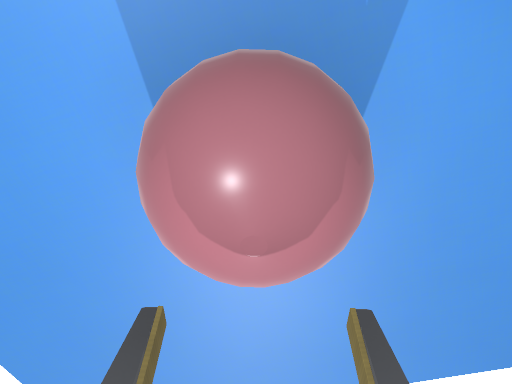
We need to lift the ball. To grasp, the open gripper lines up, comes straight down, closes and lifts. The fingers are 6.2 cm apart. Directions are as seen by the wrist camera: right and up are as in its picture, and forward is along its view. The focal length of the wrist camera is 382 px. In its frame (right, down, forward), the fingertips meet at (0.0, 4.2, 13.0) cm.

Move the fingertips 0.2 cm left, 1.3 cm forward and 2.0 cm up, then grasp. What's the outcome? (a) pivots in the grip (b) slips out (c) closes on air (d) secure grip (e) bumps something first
b

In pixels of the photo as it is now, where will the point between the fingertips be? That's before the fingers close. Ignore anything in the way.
(252, 251)
